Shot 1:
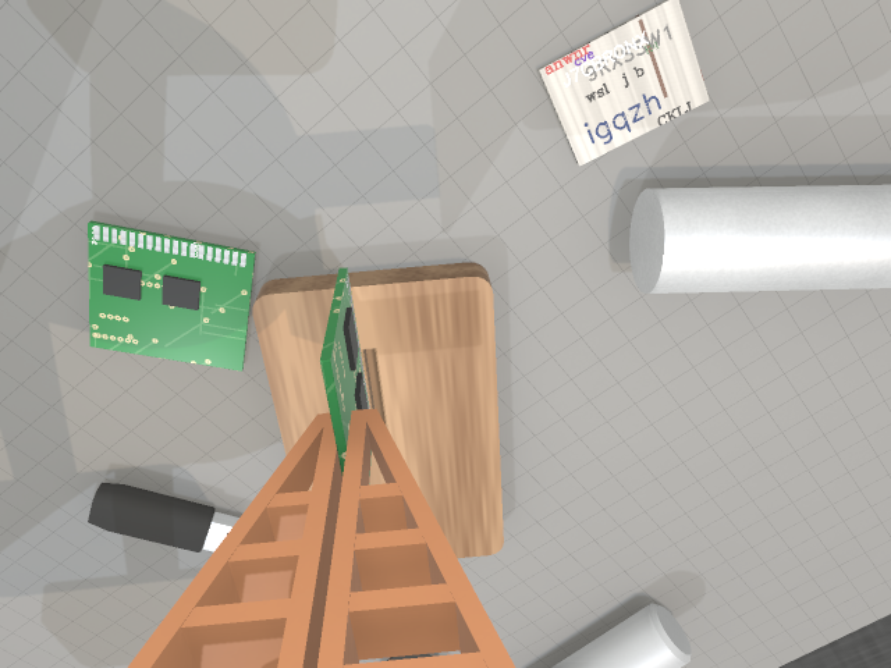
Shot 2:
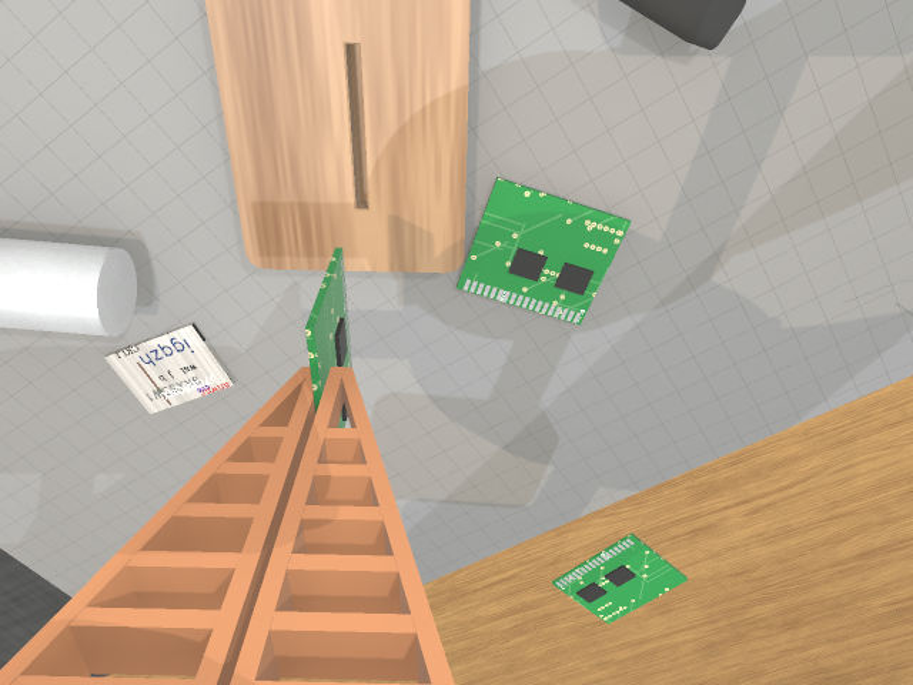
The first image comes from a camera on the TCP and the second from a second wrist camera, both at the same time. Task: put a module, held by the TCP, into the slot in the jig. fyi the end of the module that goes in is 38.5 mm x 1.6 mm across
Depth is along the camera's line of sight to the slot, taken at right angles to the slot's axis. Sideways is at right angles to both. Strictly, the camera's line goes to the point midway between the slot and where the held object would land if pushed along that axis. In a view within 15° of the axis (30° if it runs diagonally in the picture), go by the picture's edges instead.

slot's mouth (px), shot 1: (378, 414)
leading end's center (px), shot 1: (357, 353)
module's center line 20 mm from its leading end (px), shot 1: (350, 410)
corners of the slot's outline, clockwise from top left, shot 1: (363, 350), (374, 349), (392, 471), (381, 472)
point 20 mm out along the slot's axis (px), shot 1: (375, 462)
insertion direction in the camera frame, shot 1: [-0.05, -0.48, 0.87]
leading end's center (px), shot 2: (345, 321)
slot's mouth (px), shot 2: (357, 132)
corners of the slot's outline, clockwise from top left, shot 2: (345, 44), (358, 44), (367, 209), (356, 209)
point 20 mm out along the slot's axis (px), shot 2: (344, 158)
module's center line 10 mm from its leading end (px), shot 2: (338, 344)
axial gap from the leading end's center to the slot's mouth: 29.3 mm
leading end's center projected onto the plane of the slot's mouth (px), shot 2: (361, 266)
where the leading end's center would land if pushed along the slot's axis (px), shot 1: (364, 291)
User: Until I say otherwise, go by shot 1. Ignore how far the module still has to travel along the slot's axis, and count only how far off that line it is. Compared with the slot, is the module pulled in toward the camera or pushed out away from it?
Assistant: Pulled in
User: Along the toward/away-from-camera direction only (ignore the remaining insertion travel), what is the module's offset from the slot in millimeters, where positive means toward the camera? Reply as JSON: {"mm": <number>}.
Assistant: {"mm": 35.8}
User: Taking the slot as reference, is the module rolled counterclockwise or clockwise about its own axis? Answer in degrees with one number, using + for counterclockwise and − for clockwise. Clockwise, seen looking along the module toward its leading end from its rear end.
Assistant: 0
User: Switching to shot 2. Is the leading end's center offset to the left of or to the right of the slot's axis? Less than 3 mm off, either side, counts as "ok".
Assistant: right
